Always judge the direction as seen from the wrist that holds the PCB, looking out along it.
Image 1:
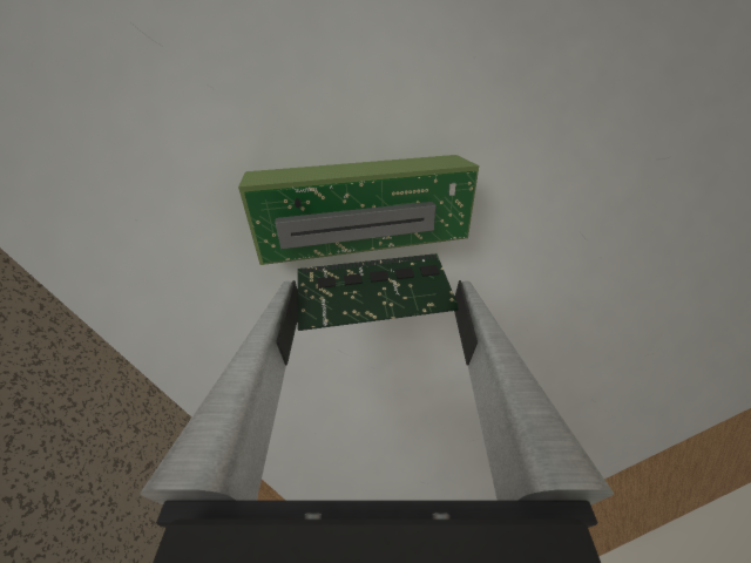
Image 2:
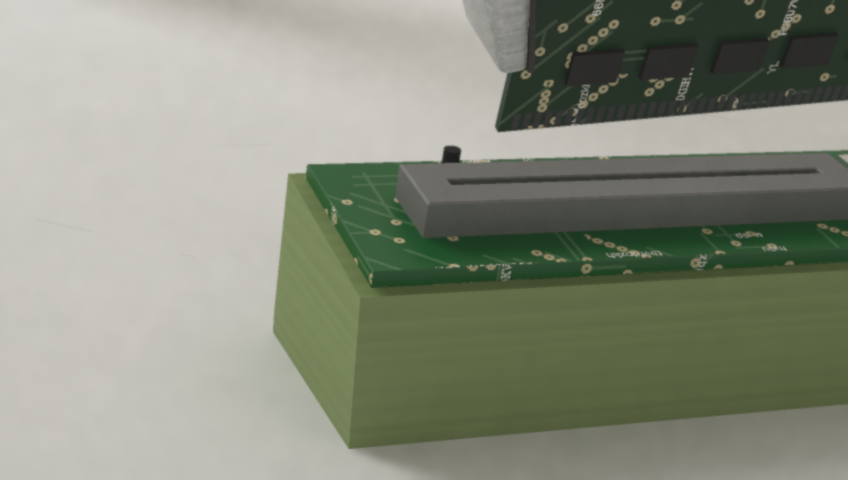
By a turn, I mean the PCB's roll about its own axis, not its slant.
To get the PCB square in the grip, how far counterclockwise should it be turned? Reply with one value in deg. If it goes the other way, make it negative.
0

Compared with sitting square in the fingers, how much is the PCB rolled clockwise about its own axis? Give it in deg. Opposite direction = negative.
0
